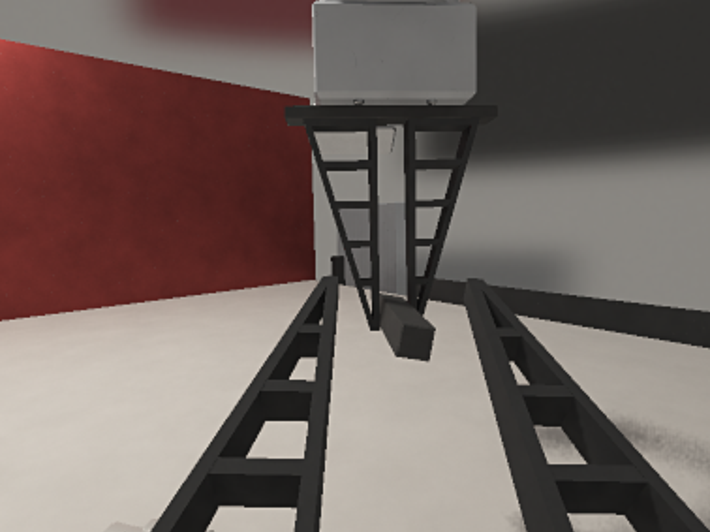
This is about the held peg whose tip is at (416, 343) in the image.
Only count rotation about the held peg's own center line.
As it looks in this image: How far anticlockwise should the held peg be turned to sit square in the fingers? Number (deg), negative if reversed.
12
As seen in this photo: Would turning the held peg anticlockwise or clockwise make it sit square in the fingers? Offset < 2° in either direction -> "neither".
anticlockwise
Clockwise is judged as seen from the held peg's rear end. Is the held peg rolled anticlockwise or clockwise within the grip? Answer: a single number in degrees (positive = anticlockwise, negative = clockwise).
12
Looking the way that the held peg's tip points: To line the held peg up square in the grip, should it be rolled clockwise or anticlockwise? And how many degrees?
clockwise, 12°
